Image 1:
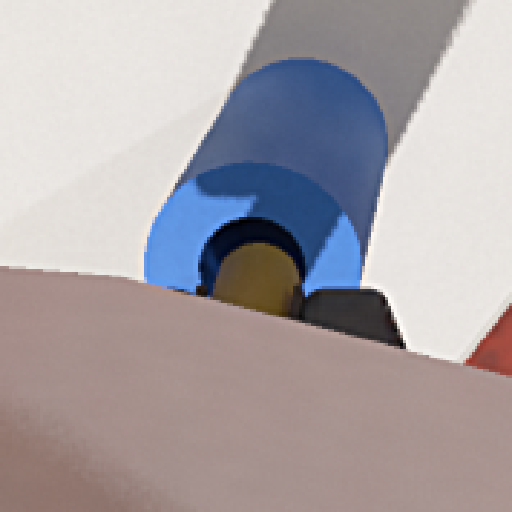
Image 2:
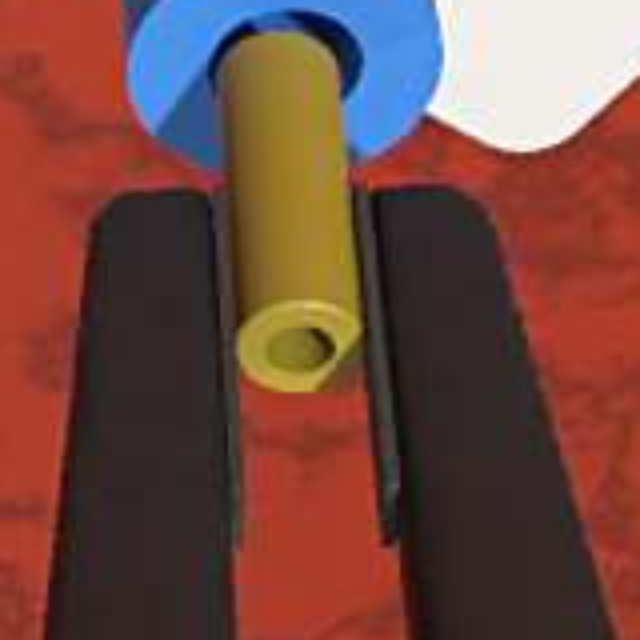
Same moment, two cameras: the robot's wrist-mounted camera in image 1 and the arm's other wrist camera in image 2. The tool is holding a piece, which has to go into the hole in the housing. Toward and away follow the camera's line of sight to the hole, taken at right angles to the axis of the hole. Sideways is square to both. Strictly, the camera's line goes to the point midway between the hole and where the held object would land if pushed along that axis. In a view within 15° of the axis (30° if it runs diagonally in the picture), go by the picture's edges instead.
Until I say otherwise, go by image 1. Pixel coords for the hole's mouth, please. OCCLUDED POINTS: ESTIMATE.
(252, 268)

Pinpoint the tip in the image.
(258, 283)

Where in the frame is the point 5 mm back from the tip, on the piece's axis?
(254, 301)

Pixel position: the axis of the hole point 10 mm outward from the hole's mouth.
(239, 302)

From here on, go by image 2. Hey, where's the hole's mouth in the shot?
(285, 67)

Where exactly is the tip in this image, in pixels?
(277, 76)

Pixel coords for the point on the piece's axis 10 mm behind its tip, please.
(288, 214)

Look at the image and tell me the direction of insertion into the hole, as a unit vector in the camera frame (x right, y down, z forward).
[-0.04, -0.63, 0.78]

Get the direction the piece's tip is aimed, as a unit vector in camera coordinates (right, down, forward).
[-0.01, -0.63, 0.78]

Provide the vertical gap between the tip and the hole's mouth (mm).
2

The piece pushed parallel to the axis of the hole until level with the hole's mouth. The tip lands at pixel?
(274, 56)

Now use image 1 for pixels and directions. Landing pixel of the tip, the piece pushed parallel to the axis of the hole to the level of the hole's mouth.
(260, 278)

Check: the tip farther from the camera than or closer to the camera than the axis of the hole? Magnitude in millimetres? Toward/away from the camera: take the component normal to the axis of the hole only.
1 mm farther

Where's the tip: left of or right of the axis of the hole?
right

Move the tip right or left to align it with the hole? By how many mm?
1 mm left
